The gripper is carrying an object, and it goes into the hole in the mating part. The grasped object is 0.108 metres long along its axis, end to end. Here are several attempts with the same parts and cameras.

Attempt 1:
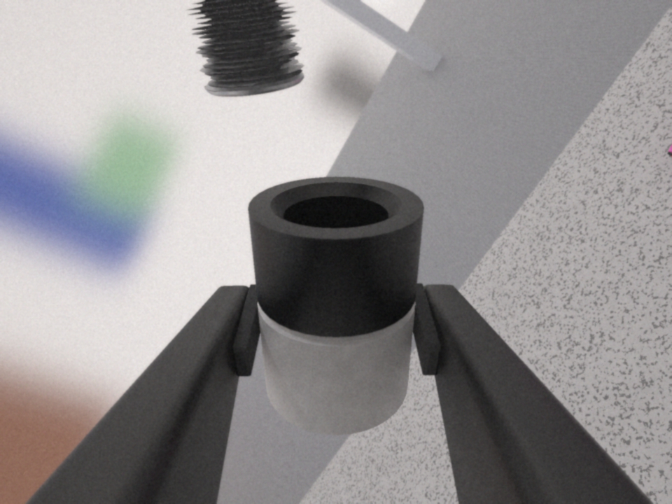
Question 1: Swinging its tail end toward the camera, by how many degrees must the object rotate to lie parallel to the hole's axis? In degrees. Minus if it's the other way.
-5
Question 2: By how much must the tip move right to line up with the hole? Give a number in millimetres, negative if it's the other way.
12
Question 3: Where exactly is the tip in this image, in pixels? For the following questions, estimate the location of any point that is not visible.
(256, 85)
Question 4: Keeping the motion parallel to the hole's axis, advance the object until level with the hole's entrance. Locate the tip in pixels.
(264, 184)
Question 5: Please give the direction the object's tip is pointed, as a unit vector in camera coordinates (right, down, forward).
[0.10, 0.85, 0.52]

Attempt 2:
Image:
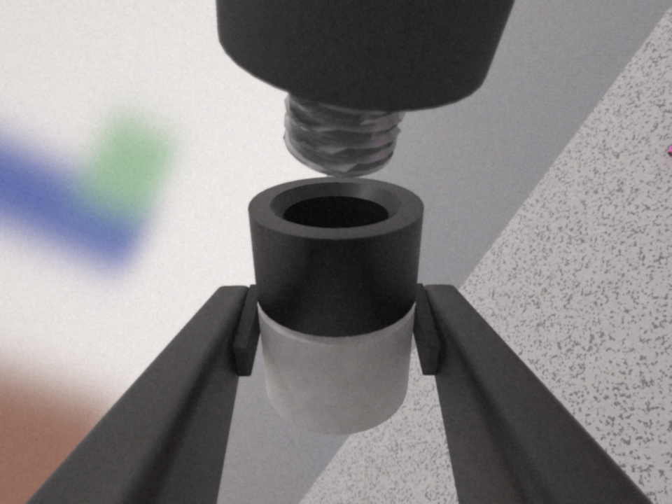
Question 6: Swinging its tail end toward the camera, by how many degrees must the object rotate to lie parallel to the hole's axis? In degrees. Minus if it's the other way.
-22
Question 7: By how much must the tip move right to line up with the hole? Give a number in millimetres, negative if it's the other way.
-1
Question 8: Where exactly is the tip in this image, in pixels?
(339, 144)
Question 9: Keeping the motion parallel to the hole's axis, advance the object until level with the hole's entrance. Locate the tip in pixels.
(339, 207)
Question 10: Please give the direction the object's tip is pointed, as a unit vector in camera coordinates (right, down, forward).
[-0.12, 0.66, 0.74]
